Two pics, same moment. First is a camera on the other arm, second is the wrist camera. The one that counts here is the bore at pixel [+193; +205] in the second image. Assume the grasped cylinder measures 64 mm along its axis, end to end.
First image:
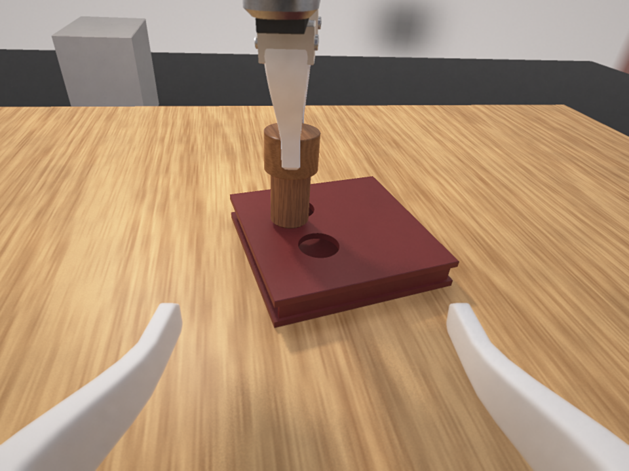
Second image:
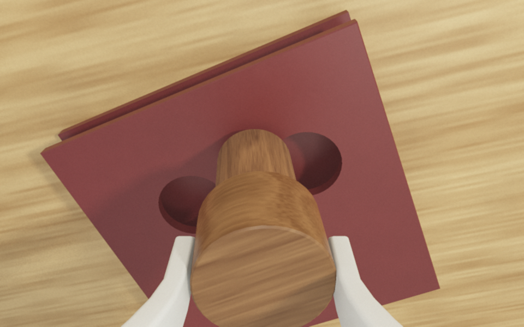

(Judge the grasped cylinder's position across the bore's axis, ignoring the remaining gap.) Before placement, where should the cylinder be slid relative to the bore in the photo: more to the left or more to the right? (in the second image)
It should be slid more to the left.
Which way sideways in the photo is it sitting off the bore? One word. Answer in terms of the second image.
right
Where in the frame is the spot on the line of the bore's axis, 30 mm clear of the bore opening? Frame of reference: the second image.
(181, 256)
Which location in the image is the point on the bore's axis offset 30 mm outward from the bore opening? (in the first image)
(322, 206)
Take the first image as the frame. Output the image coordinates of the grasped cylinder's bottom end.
(289, 219)
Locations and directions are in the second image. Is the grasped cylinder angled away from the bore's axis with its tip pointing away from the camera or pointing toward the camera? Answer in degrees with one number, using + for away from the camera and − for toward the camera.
0.7
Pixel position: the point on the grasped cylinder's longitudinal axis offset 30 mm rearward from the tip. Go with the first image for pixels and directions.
(290, 180)
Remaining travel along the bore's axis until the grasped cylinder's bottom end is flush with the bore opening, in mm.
2.3 mm
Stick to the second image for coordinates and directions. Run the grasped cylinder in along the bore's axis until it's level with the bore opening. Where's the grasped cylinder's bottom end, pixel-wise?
(254, 157)
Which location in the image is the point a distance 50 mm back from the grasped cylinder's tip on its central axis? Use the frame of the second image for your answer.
(261, 248)
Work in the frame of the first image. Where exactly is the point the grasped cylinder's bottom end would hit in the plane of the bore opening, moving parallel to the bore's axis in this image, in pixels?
(289, 222)
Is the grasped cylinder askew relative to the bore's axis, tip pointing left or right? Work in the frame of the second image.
left
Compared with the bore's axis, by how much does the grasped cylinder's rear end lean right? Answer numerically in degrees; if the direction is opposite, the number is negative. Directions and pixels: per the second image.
2.9
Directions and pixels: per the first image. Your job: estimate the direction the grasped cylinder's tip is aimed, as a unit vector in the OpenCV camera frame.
[-0.06, 0.84, 0.54]
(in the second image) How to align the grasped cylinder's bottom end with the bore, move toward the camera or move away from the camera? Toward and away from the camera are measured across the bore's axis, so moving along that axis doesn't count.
away
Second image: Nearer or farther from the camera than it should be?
nearer
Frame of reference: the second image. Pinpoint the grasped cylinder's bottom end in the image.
(254, 160)
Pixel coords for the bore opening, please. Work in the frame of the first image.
(318, 245)
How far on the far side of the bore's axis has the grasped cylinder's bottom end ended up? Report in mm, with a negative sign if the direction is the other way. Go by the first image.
24.4
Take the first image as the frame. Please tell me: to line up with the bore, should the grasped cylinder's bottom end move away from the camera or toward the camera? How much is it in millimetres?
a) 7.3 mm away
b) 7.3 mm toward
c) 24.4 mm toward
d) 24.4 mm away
c
